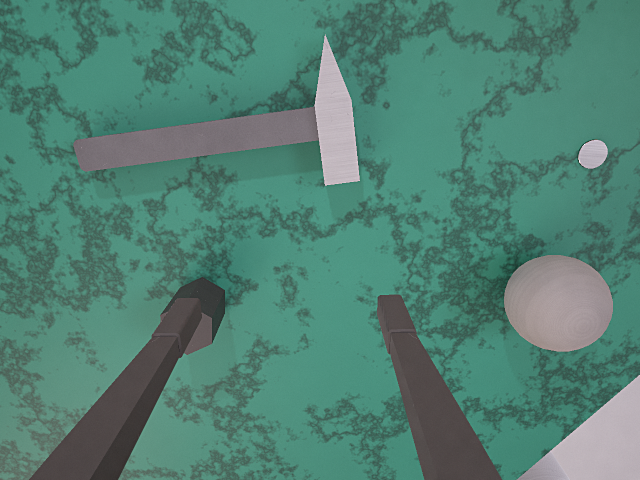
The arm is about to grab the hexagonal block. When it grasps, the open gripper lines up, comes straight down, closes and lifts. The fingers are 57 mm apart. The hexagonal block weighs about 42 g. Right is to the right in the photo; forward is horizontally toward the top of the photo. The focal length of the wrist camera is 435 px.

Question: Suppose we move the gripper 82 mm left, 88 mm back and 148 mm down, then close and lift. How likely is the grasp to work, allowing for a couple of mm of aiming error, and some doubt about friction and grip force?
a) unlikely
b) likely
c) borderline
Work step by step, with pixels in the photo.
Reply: Open fingertips: (149, 323) and (229, 321)
Their height above the table: 32 mm
Way in: clear.
The fingers overlap it by 13 mm from their tips.
Width at the pads: 34 mm
Once gripped, the pads press on it about 5° from head-on.
Weight: about 42 g
Center of mass: (195, 314), 1 mm horizontally from the middle of where it's gripped
The pads can hold that.
Answer: b
